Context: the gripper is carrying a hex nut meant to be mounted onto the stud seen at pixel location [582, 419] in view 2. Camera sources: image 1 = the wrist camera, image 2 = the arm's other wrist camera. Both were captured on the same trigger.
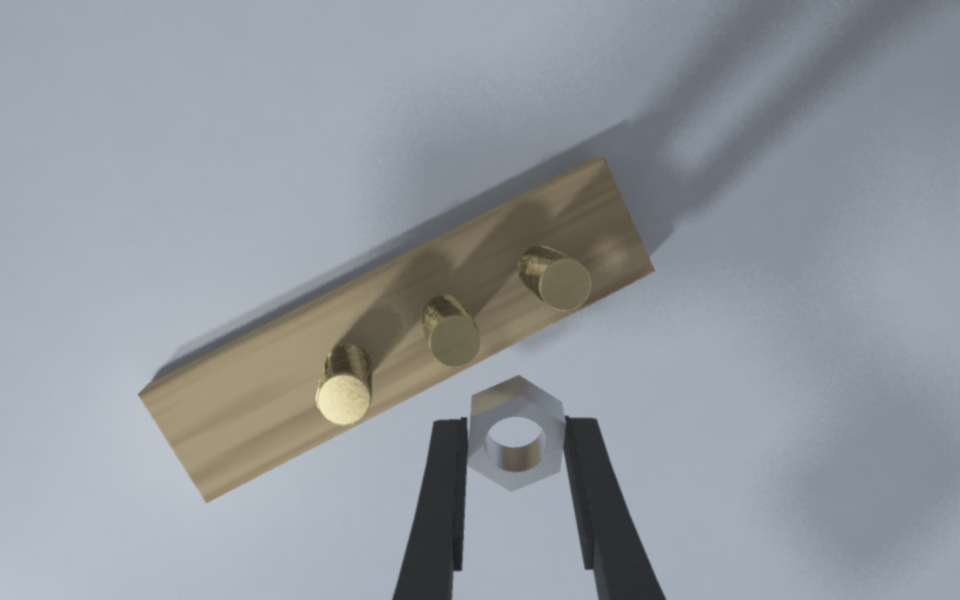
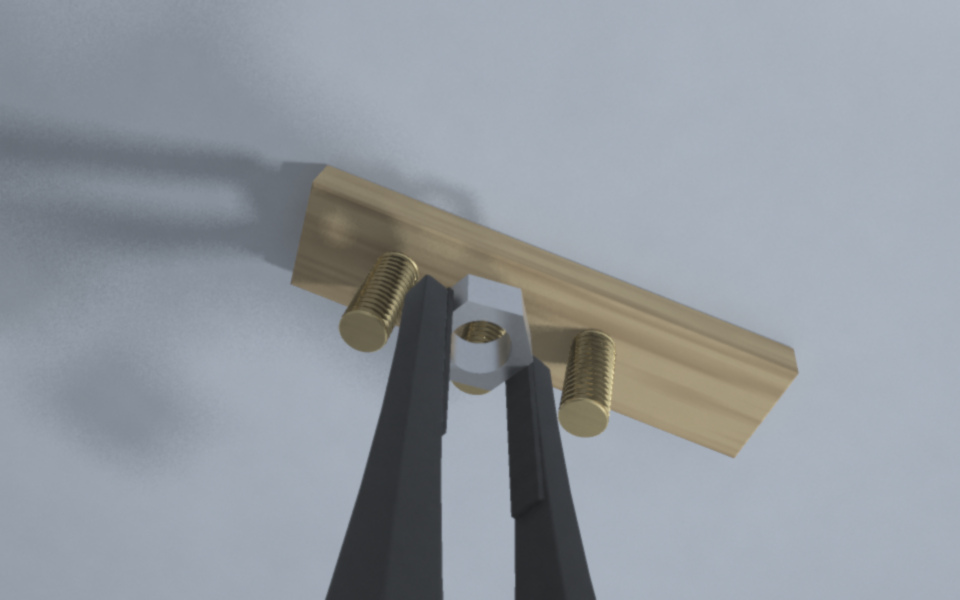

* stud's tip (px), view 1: (343, 399)
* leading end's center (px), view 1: (514, 421)
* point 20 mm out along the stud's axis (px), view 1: (339, 431)
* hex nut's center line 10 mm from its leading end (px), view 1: (515, 444)
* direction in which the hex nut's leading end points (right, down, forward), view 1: [0.01, -0.33, 0.94]
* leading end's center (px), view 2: (479, 318)
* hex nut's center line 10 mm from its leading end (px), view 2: (479, 346)
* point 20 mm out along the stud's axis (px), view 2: (573, 483)
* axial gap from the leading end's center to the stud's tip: 5.7 mm
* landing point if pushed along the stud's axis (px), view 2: (485, 303)
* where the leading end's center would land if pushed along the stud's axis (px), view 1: (510, 412)
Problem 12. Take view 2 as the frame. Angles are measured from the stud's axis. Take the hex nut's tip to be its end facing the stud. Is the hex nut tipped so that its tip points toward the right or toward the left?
Its tip points toward the left.
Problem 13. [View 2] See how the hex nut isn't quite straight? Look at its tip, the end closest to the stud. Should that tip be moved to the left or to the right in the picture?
Right
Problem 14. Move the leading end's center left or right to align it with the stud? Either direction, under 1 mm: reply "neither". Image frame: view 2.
right
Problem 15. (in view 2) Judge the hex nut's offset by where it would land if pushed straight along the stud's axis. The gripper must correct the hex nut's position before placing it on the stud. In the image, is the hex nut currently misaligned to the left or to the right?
To the left
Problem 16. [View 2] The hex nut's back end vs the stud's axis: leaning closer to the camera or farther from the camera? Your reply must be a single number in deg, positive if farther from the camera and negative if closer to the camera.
-2.7
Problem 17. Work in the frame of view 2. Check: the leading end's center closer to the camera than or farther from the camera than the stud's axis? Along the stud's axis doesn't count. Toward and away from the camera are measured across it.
closer
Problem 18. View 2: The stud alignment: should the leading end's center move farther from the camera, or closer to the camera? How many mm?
farther, 24.9 mm
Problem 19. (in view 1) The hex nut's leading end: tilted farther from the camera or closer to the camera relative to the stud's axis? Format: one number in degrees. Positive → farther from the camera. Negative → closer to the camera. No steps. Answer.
-7.4
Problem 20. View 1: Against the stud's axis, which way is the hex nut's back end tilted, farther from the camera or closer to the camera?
farther
